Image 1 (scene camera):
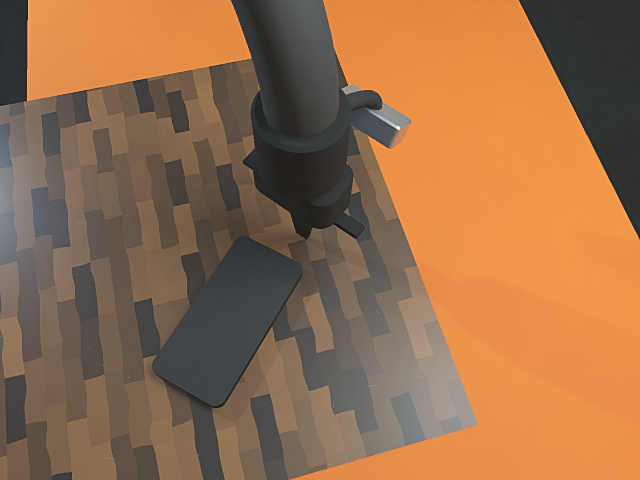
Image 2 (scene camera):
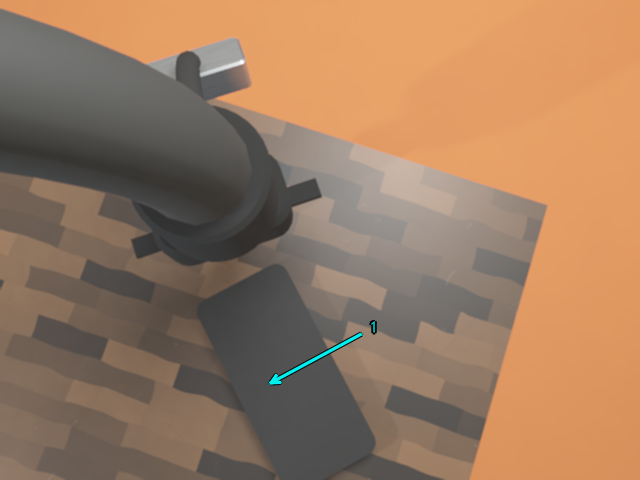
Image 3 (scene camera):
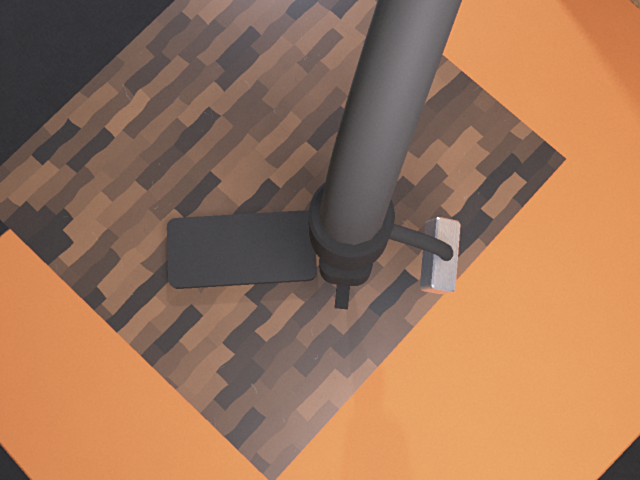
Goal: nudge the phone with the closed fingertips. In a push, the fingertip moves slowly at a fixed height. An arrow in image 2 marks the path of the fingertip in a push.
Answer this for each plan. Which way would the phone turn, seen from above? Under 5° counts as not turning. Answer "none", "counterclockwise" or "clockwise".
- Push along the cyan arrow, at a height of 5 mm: none
